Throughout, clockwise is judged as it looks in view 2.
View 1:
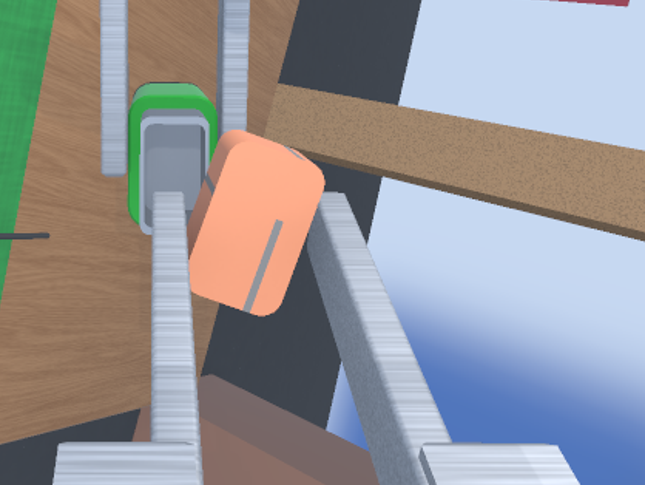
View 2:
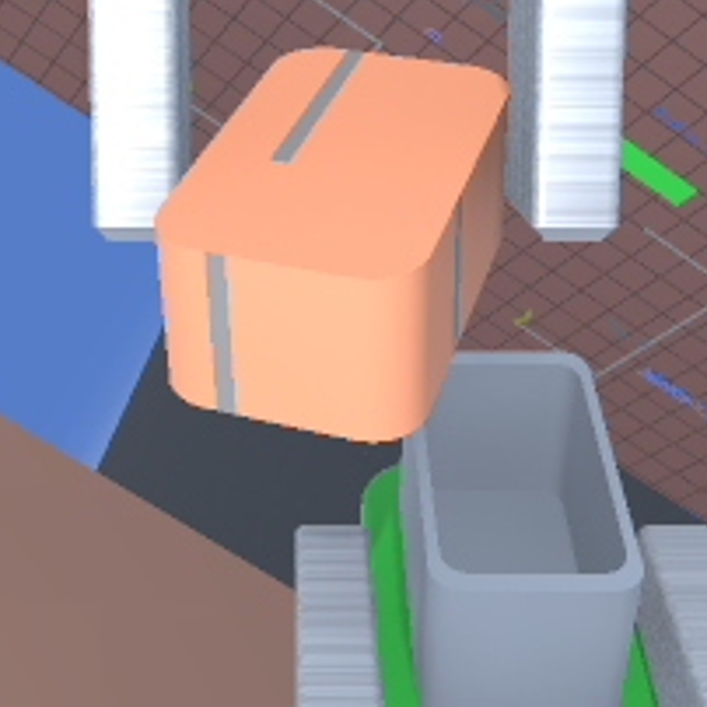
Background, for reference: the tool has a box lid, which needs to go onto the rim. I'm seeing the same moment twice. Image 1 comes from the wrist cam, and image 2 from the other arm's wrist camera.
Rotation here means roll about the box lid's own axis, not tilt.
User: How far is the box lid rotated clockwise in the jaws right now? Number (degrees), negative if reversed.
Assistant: 20
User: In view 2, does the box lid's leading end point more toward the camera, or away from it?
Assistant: away
